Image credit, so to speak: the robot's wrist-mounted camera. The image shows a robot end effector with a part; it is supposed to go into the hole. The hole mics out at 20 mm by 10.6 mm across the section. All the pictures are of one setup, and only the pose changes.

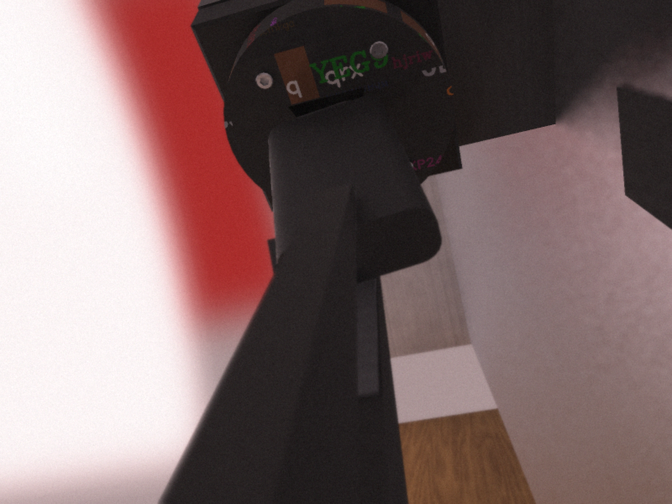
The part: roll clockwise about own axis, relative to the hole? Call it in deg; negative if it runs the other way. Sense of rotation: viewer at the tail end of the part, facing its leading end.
-1
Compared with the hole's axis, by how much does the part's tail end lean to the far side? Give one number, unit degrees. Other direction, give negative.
-3
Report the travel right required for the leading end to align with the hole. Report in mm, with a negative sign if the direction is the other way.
1.6
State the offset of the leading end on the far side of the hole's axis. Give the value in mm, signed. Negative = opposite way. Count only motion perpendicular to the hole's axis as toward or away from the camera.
0.7

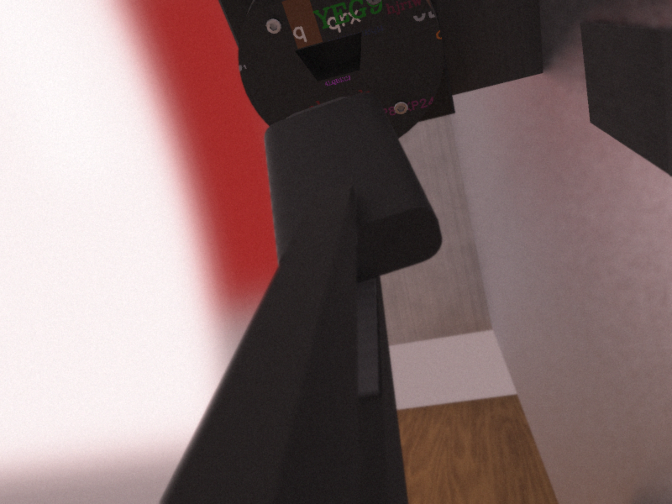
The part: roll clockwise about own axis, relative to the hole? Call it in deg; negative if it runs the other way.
0
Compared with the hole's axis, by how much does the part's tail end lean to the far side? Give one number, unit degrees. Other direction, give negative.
-4
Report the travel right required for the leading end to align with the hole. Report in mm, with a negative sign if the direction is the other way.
1.9
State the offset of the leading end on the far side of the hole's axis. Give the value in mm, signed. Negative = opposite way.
2.8

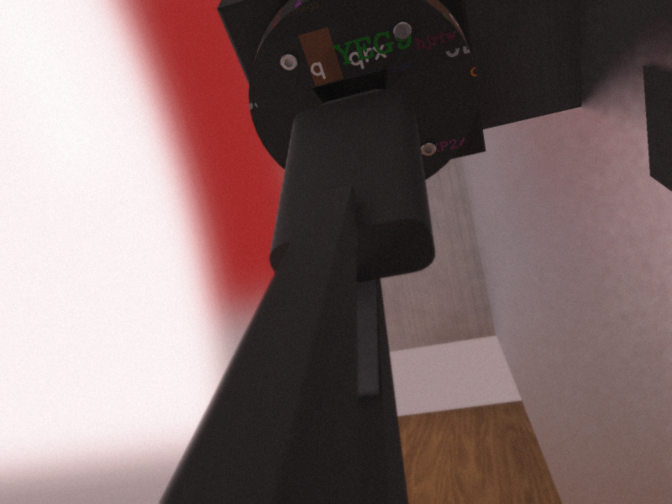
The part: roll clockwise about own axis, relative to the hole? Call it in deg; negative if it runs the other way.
0
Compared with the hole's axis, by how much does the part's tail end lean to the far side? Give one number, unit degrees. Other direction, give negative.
0
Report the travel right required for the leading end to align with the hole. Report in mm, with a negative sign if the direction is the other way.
0.0
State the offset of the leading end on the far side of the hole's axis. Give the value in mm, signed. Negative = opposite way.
0.0

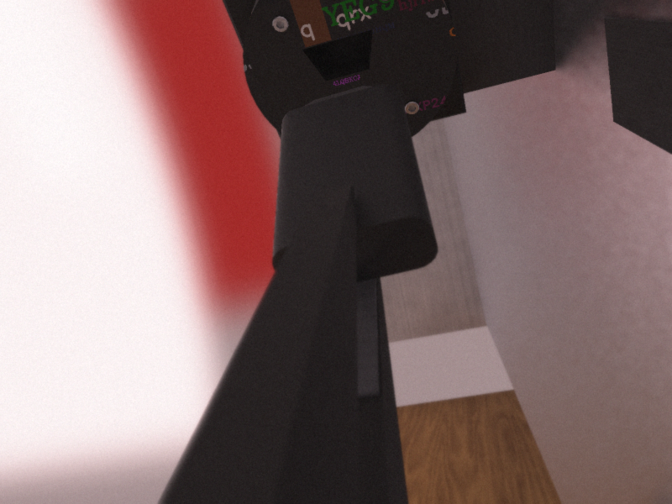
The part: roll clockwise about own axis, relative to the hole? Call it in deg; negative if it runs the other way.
0
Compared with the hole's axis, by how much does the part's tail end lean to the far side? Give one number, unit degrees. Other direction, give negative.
1
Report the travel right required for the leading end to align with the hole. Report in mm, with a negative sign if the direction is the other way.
-0.1
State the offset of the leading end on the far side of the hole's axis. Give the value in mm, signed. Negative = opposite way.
2.3

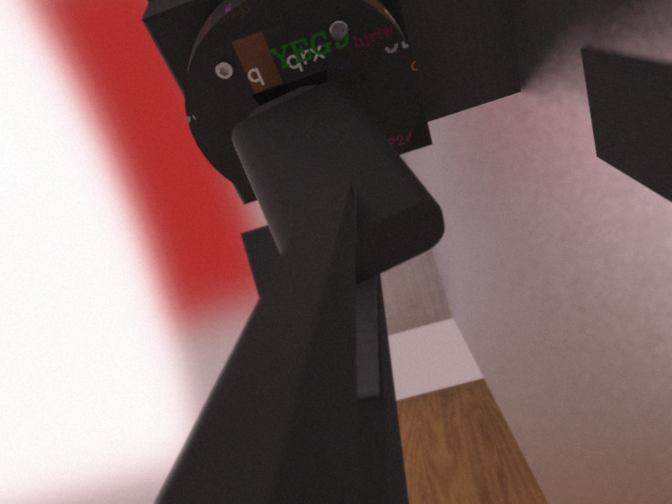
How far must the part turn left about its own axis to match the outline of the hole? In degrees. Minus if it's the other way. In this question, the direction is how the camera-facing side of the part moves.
1
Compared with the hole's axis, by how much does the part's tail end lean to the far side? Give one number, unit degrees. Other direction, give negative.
1
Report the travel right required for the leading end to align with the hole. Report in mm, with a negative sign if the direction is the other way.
3.4
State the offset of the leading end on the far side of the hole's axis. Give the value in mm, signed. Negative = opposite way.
0.2

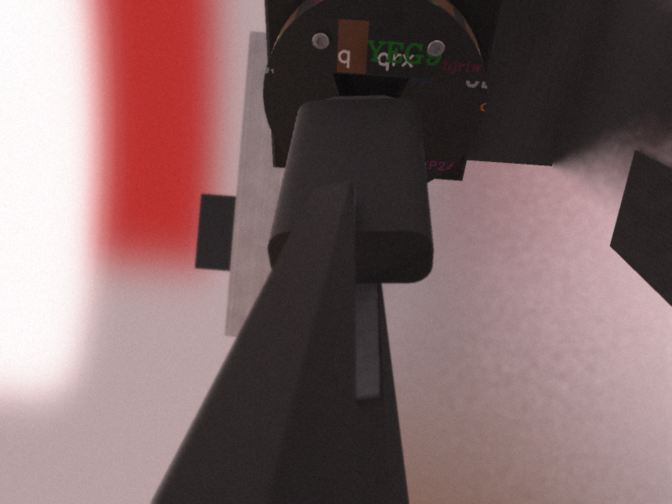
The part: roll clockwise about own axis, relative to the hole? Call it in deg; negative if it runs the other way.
-5
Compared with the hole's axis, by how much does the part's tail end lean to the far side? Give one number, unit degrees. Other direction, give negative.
0
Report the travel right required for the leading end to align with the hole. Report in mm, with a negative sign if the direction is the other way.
2.2
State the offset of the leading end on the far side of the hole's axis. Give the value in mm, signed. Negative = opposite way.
-0.7

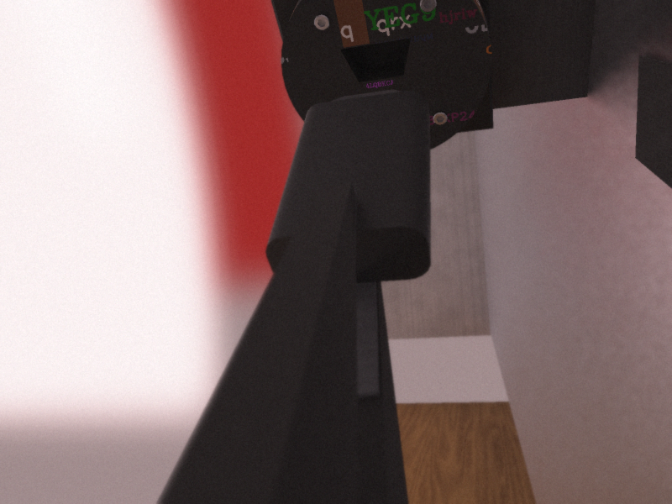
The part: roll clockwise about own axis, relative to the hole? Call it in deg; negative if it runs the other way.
0
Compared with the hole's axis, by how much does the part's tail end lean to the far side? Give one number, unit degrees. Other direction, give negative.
0
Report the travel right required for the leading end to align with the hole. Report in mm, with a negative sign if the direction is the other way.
0.6
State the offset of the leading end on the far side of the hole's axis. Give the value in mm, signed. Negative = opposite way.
-0.1
